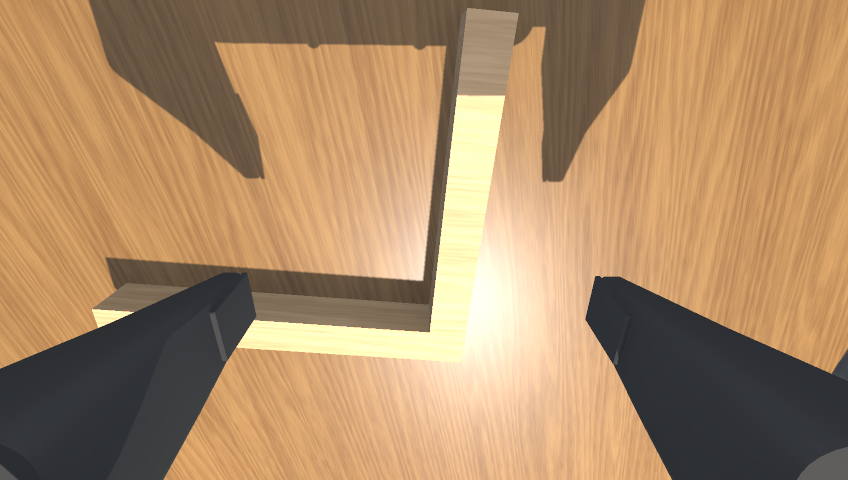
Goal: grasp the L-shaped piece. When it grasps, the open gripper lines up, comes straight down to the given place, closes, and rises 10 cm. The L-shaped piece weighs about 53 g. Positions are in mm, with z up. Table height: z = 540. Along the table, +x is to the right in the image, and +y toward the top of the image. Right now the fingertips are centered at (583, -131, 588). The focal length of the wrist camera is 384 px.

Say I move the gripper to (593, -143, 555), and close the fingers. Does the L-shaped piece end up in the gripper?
Yes
